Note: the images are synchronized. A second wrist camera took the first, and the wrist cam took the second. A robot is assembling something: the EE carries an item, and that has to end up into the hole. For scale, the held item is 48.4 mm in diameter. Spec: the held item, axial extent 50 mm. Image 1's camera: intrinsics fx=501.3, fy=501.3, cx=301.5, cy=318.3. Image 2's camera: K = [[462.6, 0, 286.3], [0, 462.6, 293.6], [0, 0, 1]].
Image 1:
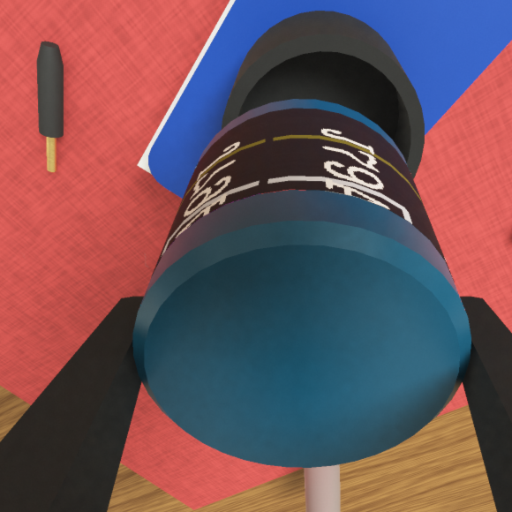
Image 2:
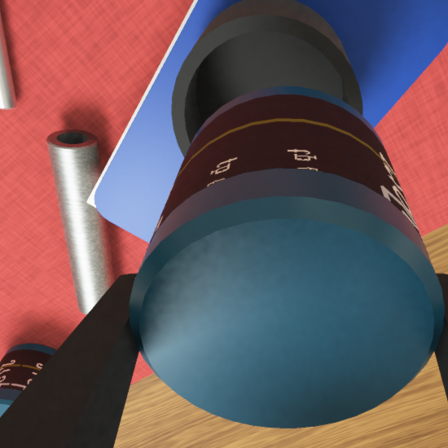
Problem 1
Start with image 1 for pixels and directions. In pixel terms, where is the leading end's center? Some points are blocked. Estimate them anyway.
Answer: (301, 211)
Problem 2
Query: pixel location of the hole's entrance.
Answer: (322, 148)
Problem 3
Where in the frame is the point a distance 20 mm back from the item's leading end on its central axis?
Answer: (301, 262)
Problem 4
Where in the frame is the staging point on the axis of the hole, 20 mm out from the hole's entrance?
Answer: (324, 178)
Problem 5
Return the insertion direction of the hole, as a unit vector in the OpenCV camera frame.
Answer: [0.00, -0.64, 0.77]
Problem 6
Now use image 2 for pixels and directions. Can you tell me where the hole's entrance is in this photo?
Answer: (267, 124)
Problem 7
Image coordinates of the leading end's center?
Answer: (286, 191)
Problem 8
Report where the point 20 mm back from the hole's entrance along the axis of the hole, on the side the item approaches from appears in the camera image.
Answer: (265, 150)
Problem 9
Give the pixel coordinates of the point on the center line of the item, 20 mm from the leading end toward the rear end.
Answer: (286, 237)
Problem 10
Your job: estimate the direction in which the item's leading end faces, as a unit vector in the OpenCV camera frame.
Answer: [0.00, -0.64, 0.77]
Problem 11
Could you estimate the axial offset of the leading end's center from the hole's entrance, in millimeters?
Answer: 40.1
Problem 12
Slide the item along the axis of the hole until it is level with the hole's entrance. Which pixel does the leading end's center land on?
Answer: (286, 129)
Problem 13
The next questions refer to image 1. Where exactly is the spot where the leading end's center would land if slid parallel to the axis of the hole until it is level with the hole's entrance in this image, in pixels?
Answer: (302, 143)
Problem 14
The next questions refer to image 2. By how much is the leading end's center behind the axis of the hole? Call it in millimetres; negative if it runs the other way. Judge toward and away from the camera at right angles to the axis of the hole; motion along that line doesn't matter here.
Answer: +1.2
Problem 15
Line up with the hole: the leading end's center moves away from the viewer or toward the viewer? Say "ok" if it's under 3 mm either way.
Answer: ok
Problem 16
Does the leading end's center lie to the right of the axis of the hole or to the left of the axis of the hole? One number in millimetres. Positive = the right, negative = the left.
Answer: +5.7
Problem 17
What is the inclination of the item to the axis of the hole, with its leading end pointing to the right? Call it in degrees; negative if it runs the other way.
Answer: 0
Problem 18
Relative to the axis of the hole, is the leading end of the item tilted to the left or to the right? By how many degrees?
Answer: 0°
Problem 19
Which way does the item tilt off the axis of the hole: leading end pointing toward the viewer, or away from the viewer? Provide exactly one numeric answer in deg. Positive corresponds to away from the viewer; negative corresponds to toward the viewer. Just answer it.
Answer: 0
